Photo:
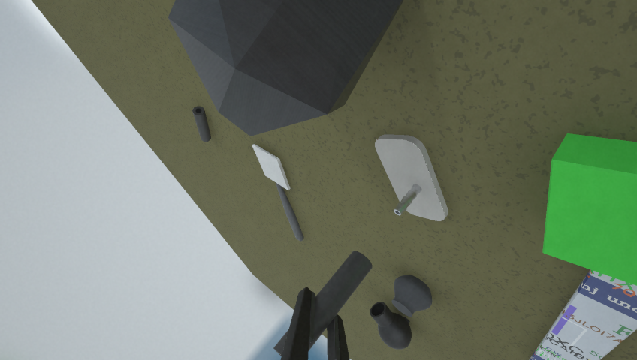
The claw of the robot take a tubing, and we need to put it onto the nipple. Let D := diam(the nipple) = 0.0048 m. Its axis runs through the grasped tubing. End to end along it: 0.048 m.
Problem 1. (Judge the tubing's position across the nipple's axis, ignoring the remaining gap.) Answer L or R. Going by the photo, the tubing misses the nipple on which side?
R
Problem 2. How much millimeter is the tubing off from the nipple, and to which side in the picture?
1.0 mm to the right
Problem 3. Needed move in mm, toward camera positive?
-2.3 mm
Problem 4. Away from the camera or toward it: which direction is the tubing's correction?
Away from the camera.
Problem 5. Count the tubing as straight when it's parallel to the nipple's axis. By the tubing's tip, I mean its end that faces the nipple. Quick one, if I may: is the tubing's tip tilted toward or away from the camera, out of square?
Away
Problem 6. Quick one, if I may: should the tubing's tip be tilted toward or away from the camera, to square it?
Toward
